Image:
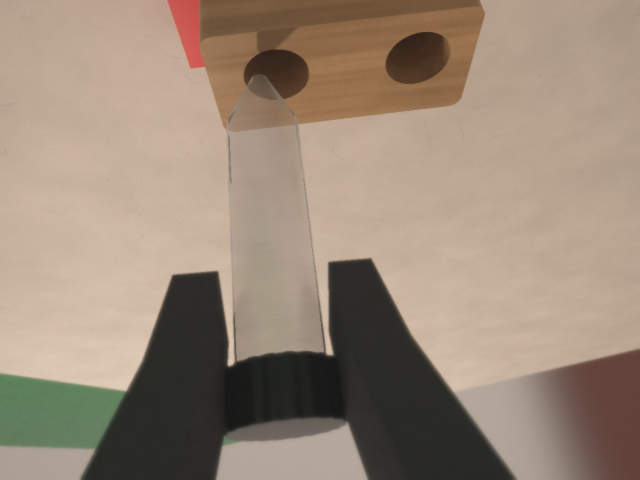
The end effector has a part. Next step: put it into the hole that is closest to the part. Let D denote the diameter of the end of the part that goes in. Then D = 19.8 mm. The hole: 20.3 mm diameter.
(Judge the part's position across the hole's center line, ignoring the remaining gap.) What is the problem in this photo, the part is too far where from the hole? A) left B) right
A

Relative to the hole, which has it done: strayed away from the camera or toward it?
toward

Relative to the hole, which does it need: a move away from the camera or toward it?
away

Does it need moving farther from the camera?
Yes.
